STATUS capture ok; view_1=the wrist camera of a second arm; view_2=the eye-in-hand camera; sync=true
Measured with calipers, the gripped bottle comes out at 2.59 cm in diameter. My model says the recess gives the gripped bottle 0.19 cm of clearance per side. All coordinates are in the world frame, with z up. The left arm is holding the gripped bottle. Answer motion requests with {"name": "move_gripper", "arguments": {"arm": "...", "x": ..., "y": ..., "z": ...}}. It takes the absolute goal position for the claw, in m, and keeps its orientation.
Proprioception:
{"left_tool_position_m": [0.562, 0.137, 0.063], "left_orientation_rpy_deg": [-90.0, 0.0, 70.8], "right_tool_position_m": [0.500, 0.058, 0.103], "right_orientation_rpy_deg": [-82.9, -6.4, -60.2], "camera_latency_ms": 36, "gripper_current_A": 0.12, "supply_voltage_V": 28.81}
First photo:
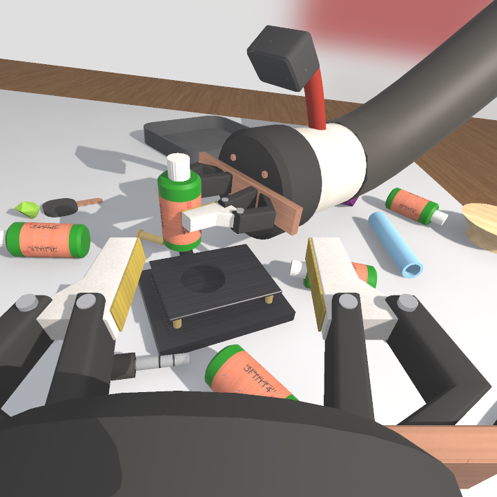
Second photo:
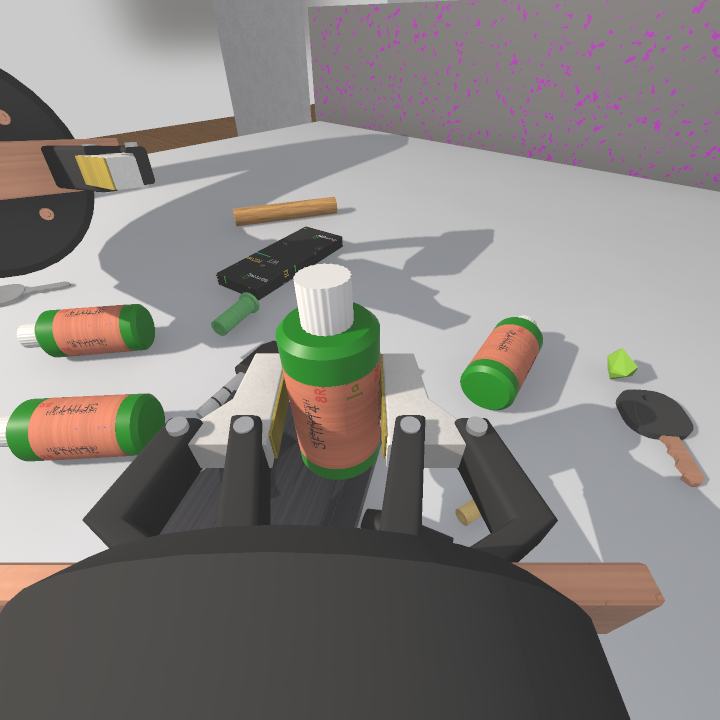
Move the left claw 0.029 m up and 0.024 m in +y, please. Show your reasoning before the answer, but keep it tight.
Now at [0.562, 0.137, 0.063]
Move by [0.000, 0.024, 0.029]
x: 0.562 + 0.000 = 0.562
y: 0.137 + 0.024 = 0.161
z: 0.063 + 0.029 = 0.092
Final answer: {"name": "move_gripper", "arguments": {"arm": "left", "x": 0.562, "y": 0.161, "z": 0.092}}
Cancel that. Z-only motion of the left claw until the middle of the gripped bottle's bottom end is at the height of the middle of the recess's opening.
{"name": "move_gripper", "arguments": {"arm": "left", "x": 0.562, "y": 0.137, "z": 0.052}}
